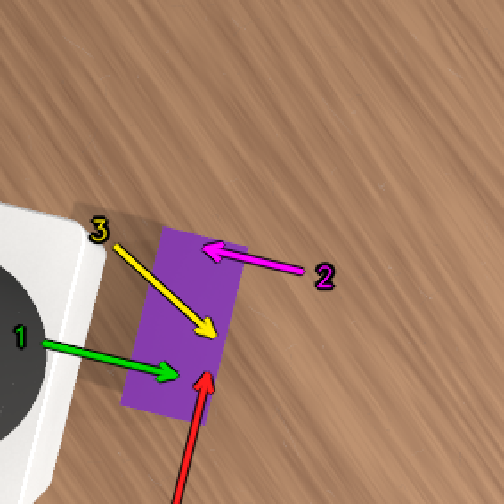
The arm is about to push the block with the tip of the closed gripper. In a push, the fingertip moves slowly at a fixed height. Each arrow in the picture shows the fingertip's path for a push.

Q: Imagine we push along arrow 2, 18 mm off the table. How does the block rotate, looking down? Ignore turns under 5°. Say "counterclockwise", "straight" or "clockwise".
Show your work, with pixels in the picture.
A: The push goes from [301, 271] to [206, 248].
In the picture, it goes mostly left.
The center of mass is at [184, 326].
The push's line passes above the center of mass.
Pushing left, above the center of mass, turns it counterclockwise.
Answer: counterclockwise
